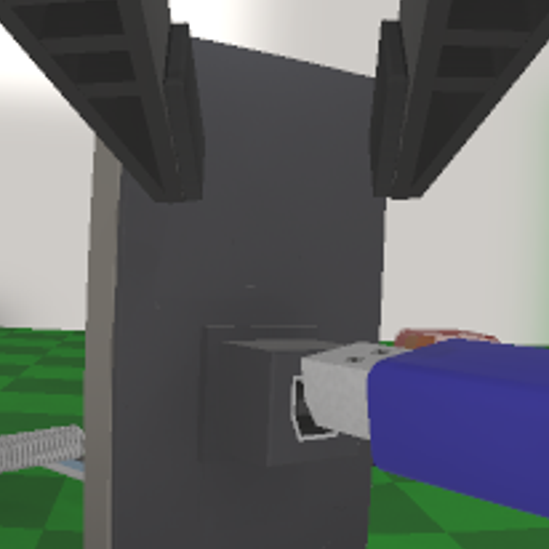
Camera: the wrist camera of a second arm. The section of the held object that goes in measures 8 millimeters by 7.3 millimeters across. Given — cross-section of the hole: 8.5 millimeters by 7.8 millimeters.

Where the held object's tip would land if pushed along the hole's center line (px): (213, 358)
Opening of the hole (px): (319, 406)
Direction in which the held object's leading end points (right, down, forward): [-0.60, -0.04, 0.80]
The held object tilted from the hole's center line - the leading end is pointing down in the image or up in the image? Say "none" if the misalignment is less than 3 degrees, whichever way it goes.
none
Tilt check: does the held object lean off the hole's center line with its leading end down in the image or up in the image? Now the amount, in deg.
0 degrees
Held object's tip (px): (333, 384)
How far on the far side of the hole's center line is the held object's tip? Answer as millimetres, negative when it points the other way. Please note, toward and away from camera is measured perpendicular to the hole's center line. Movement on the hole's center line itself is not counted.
-18.7
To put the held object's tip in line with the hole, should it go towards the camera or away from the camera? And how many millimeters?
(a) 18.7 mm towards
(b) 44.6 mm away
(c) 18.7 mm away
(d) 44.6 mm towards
c
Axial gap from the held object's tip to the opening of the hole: 22.8 mm
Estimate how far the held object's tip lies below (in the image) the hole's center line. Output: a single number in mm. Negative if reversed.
-2.9
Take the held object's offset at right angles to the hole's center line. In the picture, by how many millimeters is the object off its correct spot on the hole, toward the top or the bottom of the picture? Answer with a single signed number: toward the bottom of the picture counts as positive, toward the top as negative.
-2.9 mm
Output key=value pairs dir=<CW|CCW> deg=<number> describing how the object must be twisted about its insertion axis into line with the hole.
dir=CW deg=10
